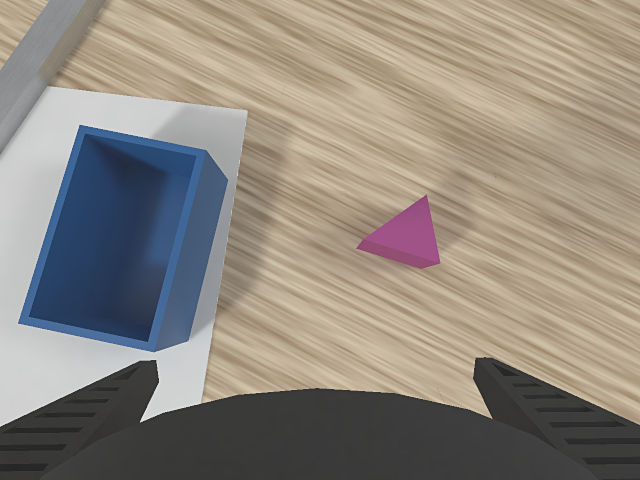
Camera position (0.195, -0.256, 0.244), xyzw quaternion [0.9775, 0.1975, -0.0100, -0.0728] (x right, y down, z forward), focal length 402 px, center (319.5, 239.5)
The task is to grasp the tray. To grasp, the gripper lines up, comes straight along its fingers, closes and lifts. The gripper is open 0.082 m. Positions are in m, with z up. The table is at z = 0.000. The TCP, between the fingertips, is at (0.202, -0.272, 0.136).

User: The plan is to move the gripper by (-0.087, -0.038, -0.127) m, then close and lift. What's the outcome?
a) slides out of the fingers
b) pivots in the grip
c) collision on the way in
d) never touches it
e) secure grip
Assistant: a

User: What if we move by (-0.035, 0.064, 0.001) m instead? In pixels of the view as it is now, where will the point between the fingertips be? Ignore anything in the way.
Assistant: (289, 104)

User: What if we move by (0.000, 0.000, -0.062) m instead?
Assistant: (316, 343)

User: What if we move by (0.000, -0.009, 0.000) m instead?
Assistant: (303, 401)

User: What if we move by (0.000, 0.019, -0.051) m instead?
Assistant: (335, 301)
